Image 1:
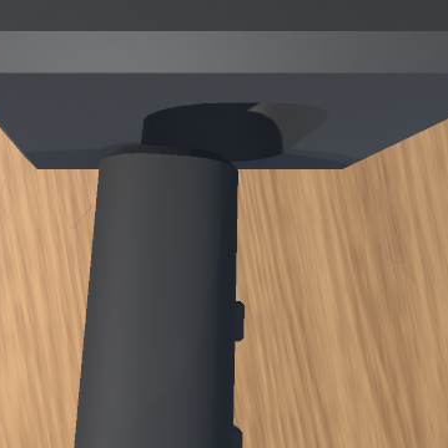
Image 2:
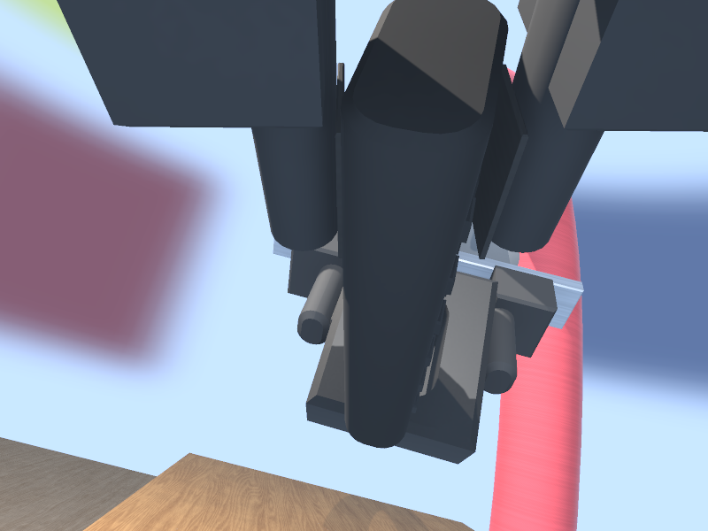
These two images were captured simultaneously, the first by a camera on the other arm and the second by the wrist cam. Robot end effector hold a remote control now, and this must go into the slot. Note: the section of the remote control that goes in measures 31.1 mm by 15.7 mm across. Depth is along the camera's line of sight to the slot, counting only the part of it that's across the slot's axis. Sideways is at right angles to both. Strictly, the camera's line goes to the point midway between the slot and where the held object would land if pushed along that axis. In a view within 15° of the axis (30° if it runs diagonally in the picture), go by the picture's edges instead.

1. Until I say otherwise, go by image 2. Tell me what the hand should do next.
Tilt the remote control's back end 5 deg to the right and 4 deg toward the viewer, pivoting on its tip. Move the remote control 3 mm to the right and 17 mm away from the viewer. Then guide it straight in.
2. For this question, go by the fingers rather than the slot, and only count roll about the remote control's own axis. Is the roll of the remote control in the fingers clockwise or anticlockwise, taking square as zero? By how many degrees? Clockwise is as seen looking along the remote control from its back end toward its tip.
15 deg clockwise
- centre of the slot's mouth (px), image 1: [221, 138]
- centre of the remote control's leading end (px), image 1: [164, 176]
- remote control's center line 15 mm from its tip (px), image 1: [157, 300]
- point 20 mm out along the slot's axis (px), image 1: [229, 343]
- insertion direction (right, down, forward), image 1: [0.00, -0.96, 0.27]
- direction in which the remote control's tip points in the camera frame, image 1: [0.08, -0.93, 0.35]
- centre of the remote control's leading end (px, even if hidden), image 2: [384, 389]
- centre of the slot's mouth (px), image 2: [414, 339]
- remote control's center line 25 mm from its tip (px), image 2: [390, 344]
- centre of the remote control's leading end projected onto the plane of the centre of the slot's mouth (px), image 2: [383, 391]
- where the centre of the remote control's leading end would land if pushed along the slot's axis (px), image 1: [164, 162]
